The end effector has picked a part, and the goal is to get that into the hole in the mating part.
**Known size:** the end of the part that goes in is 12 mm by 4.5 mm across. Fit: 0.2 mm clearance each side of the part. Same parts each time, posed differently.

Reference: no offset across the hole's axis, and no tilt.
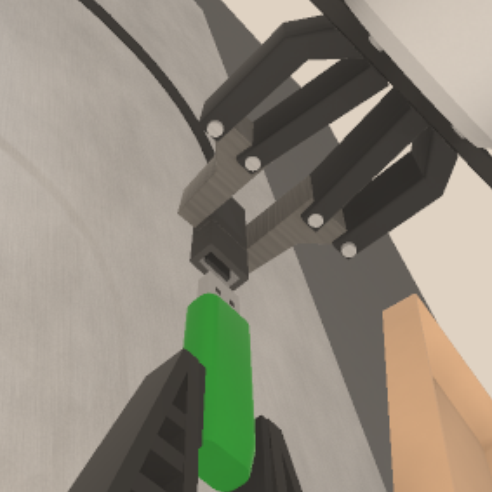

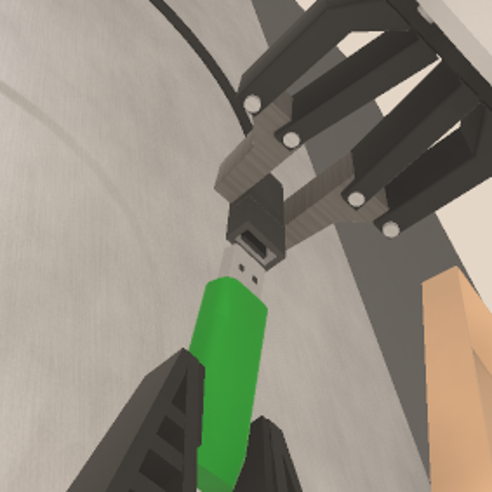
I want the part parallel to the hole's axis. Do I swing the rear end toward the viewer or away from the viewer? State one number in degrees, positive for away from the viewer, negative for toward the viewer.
-13
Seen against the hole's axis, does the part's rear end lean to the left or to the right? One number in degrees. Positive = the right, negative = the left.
-7
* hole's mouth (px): (255, 247)
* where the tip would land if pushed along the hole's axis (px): (246, 235)
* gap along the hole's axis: 10.3 mm

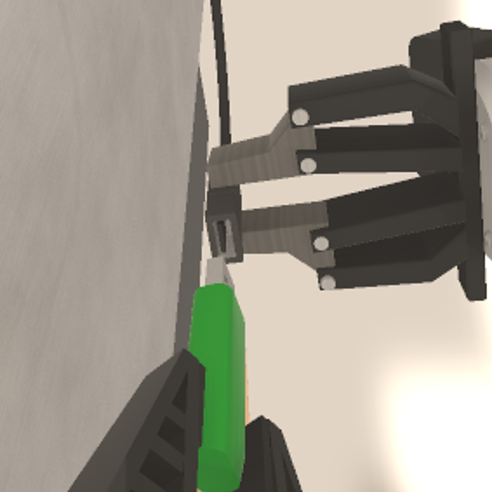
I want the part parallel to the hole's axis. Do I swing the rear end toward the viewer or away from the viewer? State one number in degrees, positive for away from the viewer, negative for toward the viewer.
-7
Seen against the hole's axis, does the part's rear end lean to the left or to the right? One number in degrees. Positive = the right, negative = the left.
-1
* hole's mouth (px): (224, 239)
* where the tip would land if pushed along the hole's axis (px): (221, 251)
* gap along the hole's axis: 10.1 mm

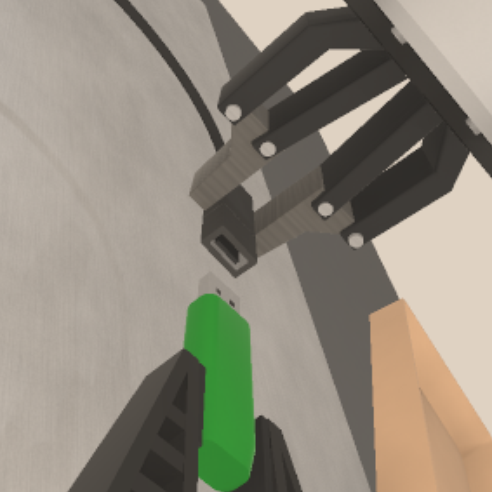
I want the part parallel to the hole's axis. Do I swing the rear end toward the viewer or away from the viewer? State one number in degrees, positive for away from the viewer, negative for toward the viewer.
0
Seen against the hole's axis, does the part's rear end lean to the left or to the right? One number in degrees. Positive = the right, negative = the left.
0
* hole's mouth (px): (229, 252)
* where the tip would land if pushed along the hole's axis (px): (220, 263)
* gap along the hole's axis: 11.9 mm

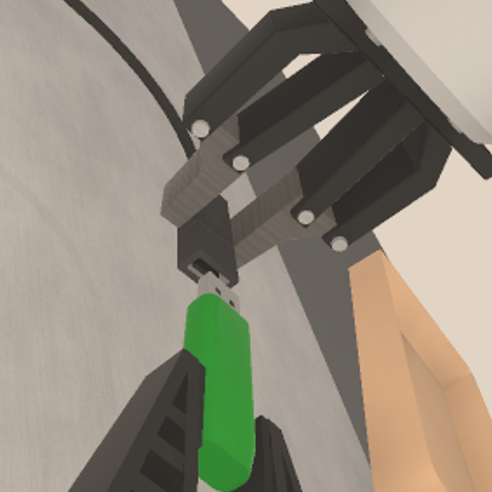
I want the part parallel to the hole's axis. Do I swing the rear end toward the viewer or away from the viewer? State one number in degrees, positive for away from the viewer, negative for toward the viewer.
+5
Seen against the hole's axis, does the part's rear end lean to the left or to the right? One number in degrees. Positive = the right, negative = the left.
-4
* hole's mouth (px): (208, 274)
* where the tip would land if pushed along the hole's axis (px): (218, 282)
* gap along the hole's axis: 2.3 mm

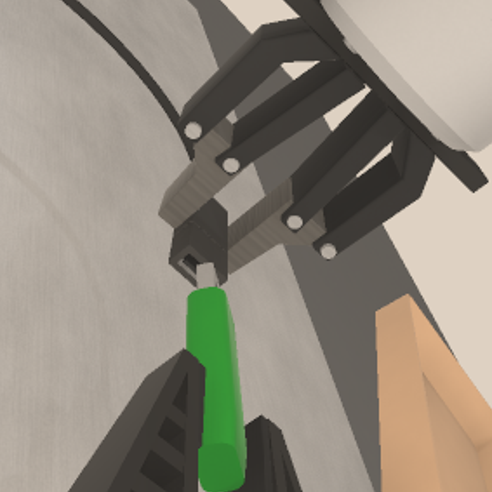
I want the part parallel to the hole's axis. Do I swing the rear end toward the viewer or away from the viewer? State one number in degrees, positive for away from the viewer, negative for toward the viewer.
-3
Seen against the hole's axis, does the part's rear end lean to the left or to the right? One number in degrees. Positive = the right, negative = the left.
+4
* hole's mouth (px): (198, 271)
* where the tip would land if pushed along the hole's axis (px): (210, 261)
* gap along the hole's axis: 8.9 mm

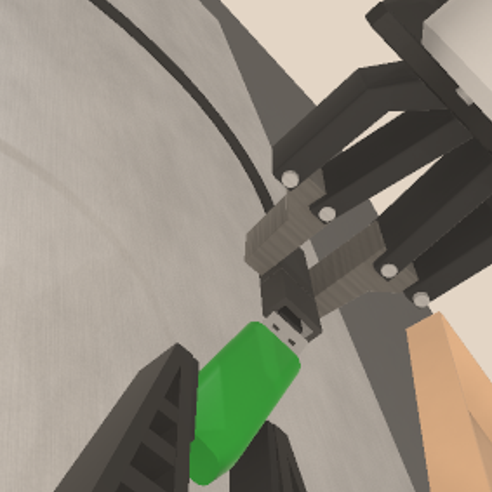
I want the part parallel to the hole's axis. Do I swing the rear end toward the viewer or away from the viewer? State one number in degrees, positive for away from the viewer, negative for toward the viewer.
+19
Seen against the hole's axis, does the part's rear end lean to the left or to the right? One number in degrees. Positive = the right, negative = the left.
-24
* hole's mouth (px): (292, 323)
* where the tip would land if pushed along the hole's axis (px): (285, 319)
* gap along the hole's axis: 4.8 mm

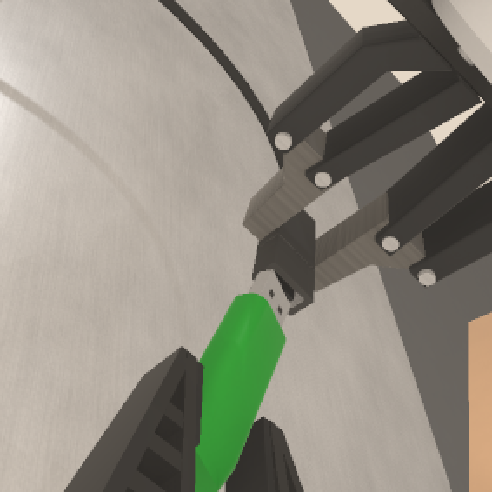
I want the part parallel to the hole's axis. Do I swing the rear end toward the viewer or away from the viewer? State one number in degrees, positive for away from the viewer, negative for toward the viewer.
-4
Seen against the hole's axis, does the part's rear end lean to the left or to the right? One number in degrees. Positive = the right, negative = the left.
-13
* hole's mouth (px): (282, 289)
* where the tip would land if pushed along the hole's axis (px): (275, 282)
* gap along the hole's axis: 2.6 mm
